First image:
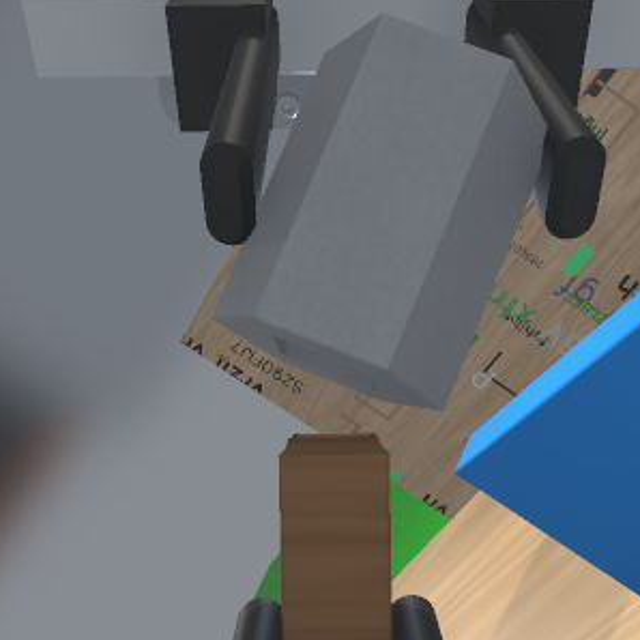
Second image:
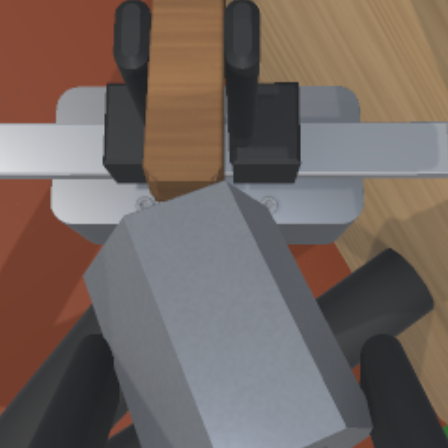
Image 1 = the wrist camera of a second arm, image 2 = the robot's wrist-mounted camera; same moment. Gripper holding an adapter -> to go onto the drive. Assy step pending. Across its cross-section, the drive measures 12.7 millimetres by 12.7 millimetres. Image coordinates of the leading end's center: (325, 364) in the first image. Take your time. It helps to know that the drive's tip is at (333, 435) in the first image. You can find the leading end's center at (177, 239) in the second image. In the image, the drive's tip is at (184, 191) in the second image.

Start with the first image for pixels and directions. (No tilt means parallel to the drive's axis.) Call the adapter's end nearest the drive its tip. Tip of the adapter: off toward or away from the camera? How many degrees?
Toward, 7°
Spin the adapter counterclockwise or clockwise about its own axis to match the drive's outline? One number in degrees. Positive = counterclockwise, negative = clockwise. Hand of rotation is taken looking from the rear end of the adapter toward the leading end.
4
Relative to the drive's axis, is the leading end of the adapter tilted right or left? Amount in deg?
Left, 23°
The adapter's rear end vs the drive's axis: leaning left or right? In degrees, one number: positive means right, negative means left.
23
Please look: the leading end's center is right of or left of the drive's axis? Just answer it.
Left
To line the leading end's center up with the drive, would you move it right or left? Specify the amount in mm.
Right, 0.8 mm
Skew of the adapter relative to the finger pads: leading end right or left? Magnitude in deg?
Left, 23°
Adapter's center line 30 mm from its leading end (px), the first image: (416, 145)
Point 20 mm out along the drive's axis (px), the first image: (330, 269)
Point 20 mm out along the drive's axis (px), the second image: (181, 314)
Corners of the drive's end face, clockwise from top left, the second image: (149, 179), (216, 179), (217, 203), (156, 203)
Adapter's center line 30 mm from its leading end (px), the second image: (256, 422)
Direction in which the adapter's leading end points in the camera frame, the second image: [-0.39, -0.78, 0.49]
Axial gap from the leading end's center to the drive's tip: 8.6 mm
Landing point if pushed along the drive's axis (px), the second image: (179, 188)
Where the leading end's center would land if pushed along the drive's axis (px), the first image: (327, 434)
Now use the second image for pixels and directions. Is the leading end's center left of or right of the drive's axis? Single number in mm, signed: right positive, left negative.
-0.9
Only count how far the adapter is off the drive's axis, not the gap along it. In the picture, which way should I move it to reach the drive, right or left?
right
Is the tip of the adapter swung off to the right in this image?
No.
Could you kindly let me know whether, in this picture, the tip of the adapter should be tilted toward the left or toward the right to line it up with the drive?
The tip should be tilted toward the right.
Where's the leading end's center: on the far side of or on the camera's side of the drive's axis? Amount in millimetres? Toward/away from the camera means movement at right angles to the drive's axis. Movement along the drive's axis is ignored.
Camera's side, 1.3 mm
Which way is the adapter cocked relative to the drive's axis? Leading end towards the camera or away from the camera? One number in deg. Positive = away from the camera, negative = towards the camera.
9
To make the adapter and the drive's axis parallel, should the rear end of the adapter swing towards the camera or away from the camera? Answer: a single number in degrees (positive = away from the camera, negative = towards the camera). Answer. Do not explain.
9
